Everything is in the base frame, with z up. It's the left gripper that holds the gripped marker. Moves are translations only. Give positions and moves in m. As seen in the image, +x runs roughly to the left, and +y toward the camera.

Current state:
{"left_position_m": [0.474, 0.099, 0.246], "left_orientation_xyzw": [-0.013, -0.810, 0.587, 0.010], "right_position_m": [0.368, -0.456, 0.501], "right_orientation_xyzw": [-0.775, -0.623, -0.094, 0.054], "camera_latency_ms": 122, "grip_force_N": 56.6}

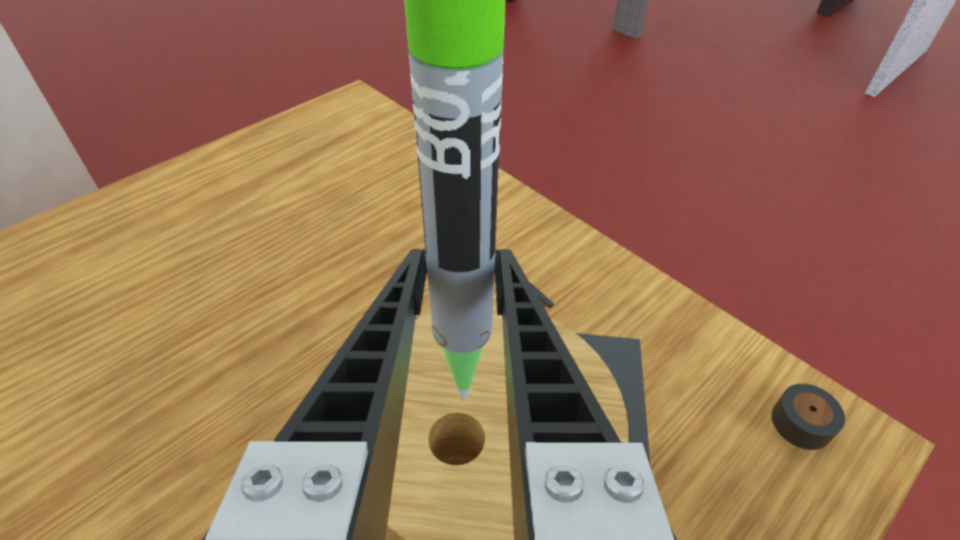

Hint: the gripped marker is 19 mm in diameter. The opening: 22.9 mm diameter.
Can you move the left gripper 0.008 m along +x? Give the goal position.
[0.482, 0.099, 0.246]
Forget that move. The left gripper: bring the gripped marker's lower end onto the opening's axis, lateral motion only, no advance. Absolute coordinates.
[0.477, 0.099, 0.246]
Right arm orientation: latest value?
[-0.775, -0.623, -0.094, 0.054]
